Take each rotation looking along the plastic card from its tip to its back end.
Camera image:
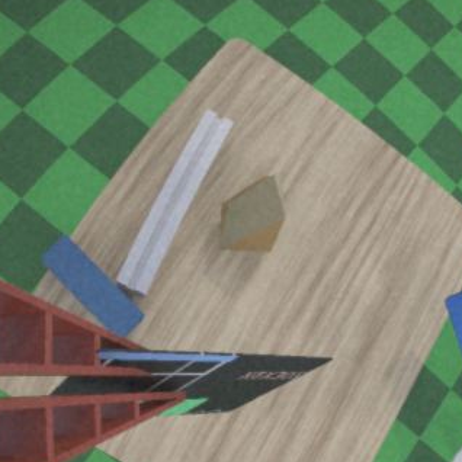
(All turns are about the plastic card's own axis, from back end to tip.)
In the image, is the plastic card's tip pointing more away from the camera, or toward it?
Away

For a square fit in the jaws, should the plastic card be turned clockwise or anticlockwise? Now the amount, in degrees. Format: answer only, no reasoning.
Anticlockwise, 20.1°
